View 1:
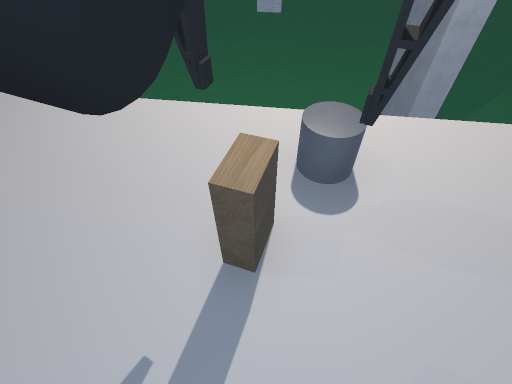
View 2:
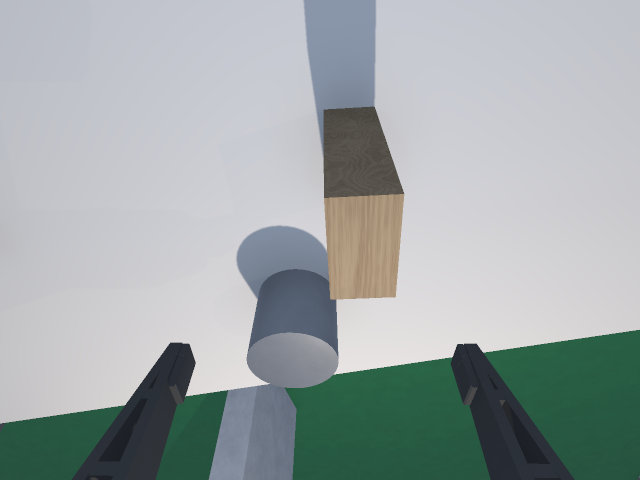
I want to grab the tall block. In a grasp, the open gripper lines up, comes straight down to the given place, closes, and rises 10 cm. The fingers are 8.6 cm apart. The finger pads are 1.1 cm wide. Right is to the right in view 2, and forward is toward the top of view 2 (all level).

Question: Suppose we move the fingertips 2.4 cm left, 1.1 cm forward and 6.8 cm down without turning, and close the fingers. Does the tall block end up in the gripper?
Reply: No
